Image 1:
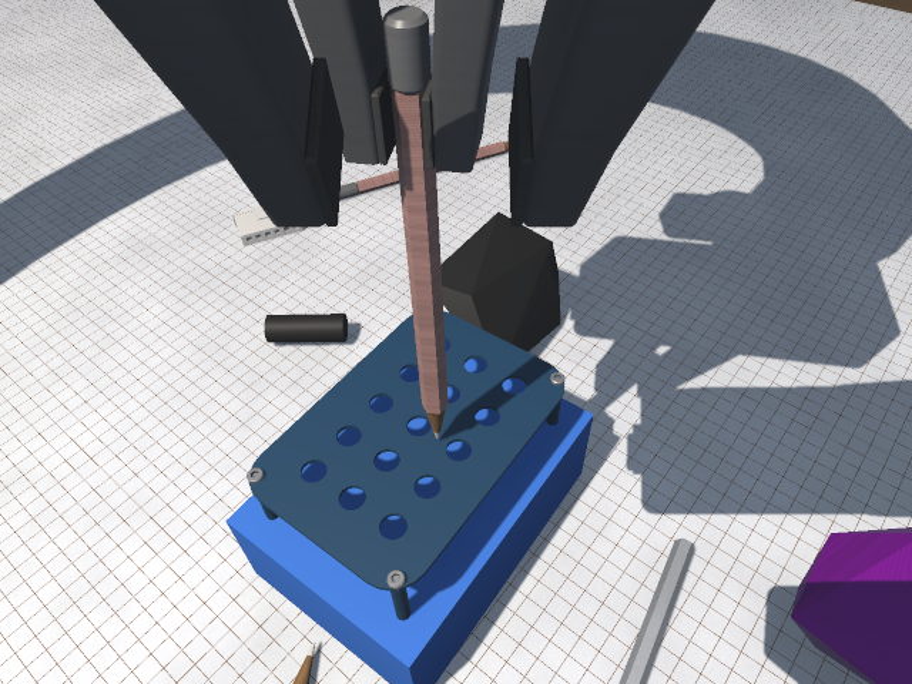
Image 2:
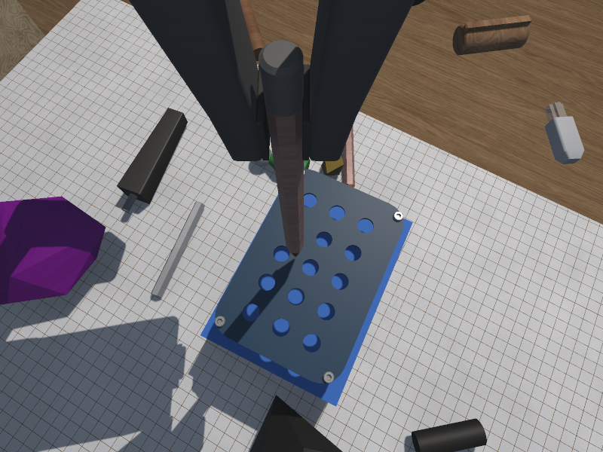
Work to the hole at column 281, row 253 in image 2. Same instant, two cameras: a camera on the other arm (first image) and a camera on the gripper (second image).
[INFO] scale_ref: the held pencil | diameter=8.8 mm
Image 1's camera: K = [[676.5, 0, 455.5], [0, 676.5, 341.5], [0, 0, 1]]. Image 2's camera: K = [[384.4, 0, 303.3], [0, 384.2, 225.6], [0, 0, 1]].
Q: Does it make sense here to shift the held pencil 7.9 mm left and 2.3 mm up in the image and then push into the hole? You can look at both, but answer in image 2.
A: Yes. It's already straight, so go ahead.
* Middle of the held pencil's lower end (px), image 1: (437, 437)
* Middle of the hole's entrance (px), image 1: (458, 449)
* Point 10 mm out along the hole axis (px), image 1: (457, 433)
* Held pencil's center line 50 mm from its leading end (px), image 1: (430, 344)
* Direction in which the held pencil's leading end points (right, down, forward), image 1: [0.02, 0.66, 0.75]
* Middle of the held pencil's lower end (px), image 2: (295, 256)
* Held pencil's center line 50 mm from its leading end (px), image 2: (293, 225)
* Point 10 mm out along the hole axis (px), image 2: (280, 248)
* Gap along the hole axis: 2.1 mm
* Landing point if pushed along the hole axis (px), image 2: (295, 257)
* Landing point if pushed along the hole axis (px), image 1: (437, 441)
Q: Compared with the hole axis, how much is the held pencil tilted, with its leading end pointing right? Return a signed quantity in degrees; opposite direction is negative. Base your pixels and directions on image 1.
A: 0
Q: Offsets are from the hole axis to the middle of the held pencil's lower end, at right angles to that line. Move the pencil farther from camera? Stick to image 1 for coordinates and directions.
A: No
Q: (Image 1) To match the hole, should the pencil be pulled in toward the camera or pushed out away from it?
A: Pulled in
